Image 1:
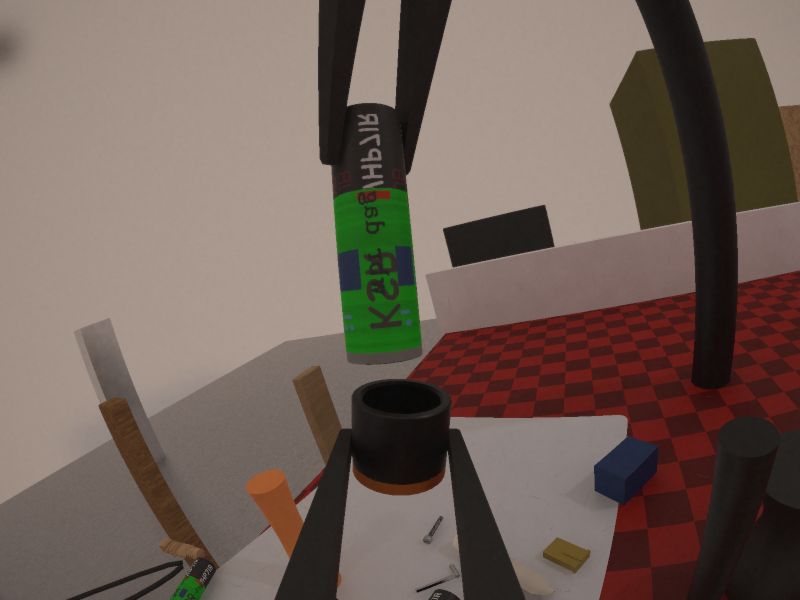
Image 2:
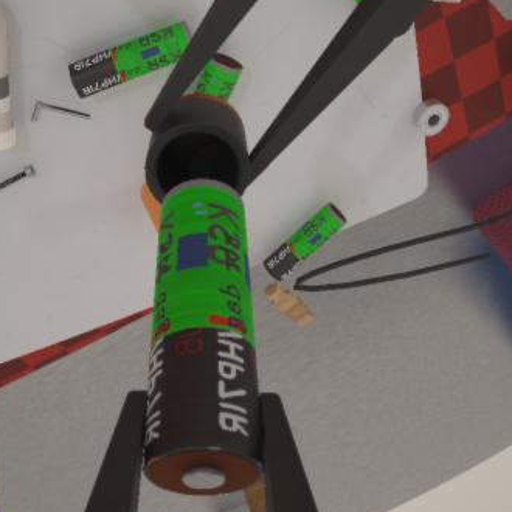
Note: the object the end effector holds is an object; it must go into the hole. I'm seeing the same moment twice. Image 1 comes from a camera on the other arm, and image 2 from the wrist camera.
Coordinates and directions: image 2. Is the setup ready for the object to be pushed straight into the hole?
No. Swing the object's rear end 11° to the near side, pivoting on its tip. Shift the object 1.6 mm left and 6.0 mm to the near side. Then slide it straight in.
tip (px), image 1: (385, 358)
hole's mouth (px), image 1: (401, 395)
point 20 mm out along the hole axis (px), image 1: (404, 324)
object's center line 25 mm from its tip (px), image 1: (376, 268)
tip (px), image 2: (202, 211)
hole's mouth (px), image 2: (197, 172)
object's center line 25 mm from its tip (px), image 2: (202, 285)
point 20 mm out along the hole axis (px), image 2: (196, 210)
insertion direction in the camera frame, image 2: [-0.01, -0.48, 0.88]
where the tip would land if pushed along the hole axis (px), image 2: (203, 193)
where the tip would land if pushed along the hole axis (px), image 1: (384, 389)
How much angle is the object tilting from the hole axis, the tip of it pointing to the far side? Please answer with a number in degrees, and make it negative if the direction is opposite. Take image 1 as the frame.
-9
